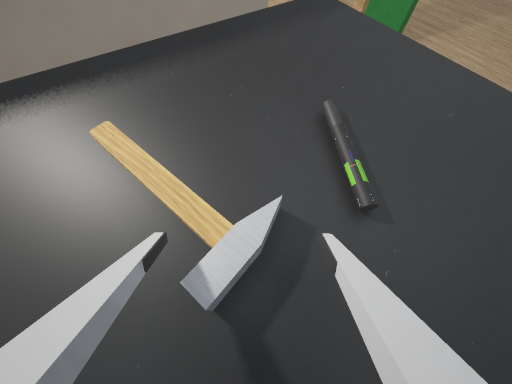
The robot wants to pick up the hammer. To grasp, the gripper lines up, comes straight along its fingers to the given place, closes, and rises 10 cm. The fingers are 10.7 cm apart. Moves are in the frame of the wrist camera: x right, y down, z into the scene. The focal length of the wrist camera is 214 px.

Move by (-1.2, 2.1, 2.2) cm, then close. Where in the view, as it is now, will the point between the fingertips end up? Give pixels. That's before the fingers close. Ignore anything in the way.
(229, 257)

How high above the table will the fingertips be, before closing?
0.8 cm

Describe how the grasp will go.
It's held firmly, and lifts cleanly.
